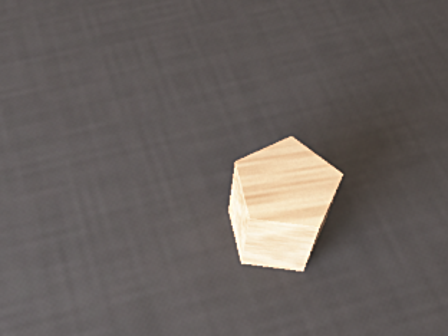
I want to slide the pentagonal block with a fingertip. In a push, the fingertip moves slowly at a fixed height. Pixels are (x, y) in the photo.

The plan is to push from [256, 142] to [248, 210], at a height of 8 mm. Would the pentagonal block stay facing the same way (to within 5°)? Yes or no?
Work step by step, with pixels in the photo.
In the photo, it goes mostly down.
The center of mass is at [281, 207]. Projected to the push's height, it's at [277, 221].
The push's line passes left of the center of mass.
Pushing down, left of the center of mass, turns it counterclockwise.
Answer: No
